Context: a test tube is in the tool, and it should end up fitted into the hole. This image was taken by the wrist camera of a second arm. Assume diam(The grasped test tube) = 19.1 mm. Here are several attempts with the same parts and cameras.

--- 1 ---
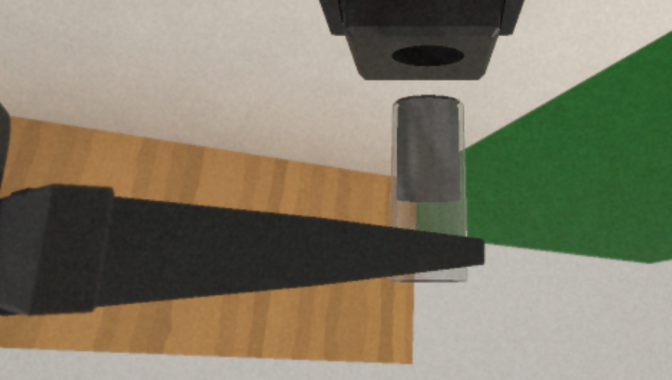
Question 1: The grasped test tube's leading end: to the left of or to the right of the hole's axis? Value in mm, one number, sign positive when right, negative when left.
0.0
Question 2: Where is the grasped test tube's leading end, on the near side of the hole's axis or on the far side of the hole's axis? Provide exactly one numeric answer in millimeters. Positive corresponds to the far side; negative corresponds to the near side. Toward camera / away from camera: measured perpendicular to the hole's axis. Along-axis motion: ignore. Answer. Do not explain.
0.0
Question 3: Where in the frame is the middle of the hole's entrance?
(427, 56)
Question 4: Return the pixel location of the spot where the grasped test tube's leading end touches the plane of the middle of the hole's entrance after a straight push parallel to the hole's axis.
(427, 56)
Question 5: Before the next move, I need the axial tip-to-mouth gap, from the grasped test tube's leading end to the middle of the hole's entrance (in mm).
12.7 mm

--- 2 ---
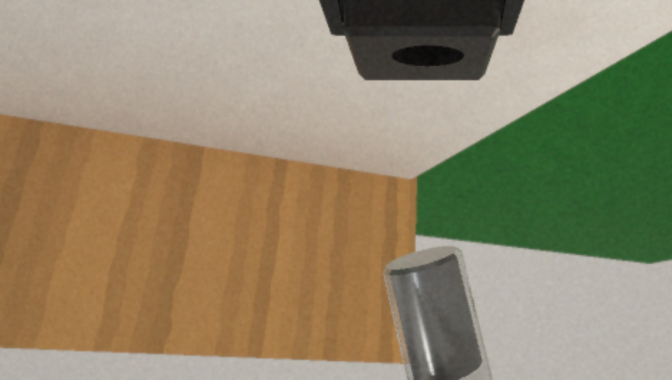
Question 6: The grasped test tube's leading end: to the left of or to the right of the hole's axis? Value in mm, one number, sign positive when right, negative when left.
-1.7
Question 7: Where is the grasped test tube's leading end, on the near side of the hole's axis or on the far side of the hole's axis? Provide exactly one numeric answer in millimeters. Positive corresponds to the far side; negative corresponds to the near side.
-7.8
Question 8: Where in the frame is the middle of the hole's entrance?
(427, 56)
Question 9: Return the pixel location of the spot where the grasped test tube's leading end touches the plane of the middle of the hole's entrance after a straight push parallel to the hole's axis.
(421, 47)
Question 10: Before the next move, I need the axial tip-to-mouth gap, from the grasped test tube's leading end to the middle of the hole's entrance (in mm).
51.5 mm

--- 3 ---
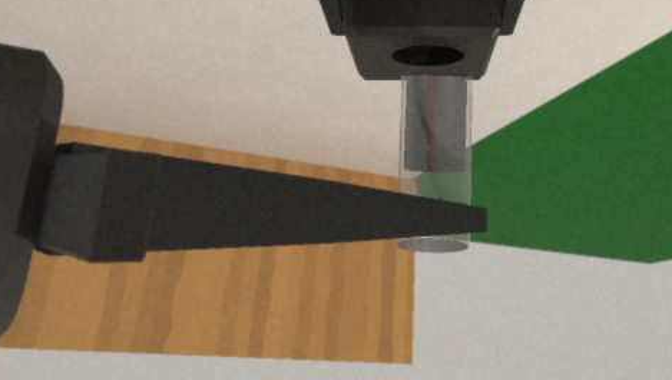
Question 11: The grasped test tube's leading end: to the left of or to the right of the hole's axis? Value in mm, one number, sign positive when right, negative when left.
2.5
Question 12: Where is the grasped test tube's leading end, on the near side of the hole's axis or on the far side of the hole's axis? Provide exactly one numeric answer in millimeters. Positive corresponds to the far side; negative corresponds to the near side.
-0.8
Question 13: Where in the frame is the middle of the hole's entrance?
(427, 56)
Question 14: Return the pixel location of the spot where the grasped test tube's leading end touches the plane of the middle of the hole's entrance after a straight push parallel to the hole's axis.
(437, 55)
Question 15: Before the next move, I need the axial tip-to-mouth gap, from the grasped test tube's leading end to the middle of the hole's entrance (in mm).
5.3 mm

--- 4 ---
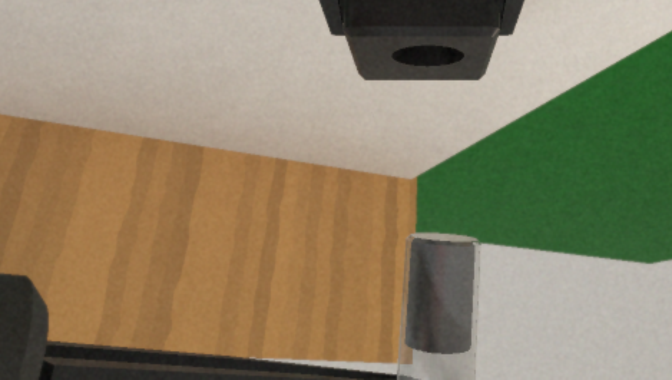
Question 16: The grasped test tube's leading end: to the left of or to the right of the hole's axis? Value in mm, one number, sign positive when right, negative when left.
3.8
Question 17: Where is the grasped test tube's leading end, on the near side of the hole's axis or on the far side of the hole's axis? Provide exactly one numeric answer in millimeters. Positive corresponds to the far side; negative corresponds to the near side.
3.2
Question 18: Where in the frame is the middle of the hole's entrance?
(427, 56)
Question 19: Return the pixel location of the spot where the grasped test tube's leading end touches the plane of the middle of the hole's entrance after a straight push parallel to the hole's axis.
(441, 59)
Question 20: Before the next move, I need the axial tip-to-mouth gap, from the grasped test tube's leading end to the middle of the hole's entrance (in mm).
46.8 mm

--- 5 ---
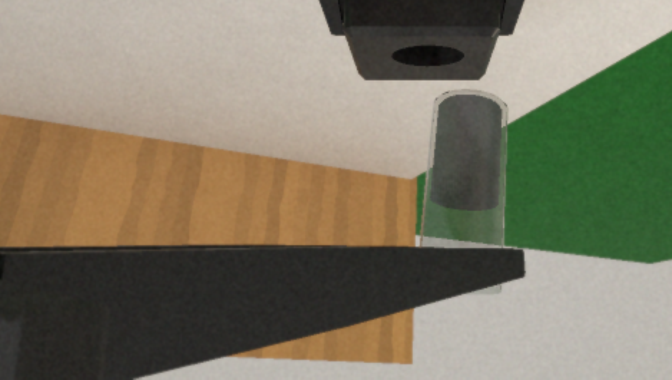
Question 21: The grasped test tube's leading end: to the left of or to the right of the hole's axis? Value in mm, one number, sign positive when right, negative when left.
11.1
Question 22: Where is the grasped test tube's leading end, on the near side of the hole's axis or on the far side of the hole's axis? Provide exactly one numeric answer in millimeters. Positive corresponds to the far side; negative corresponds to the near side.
-6.2
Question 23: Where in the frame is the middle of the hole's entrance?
(427, 56)
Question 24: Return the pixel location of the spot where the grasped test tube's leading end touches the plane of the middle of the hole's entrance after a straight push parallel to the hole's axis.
(469, 49)
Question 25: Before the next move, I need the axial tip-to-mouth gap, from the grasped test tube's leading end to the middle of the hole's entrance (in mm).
14.5 mm

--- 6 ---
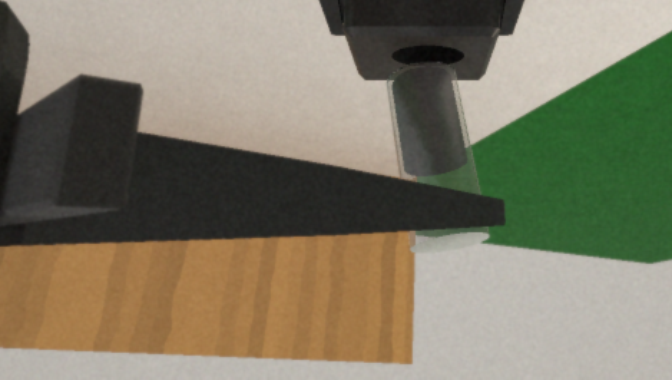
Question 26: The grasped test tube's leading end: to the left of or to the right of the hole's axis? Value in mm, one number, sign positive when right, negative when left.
-2.0
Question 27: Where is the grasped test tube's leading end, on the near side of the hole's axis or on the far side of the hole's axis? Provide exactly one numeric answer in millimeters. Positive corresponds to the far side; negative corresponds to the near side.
0.6
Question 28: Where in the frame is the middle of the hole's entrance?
(427, 56)
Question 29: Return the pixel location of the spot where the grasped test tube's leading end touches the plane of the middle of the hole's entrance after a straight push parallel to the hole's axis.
(420, 56)
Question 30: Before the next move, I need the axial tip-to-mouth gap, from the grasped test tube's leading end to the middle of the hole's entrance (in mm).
5.4 mm

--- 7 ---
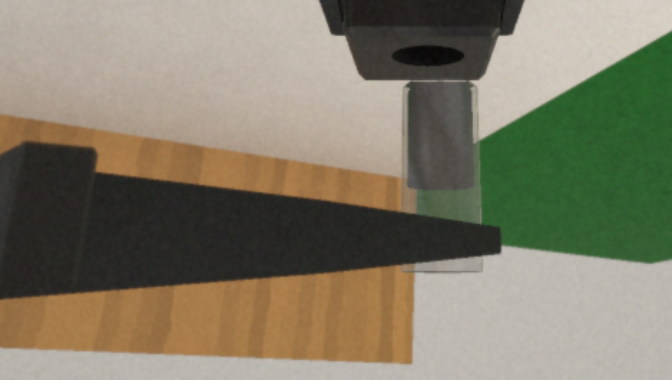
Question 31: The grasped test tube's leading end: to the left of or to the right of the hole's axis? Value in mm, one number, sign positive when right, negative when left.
3.1
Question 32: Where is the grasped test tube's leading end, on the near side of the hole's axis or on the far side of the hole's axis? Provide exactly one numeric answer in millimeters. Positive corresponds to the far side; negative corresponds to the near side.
-9.0
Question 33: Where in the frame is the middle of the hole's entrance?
(427, 56)
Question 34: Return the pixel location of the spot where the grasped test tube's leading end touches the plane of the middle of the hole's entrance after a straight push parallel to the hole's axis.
(439, 46)
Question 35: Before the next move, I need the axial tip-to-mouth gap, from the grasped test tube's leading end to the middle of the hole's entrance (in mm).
10.4 mm
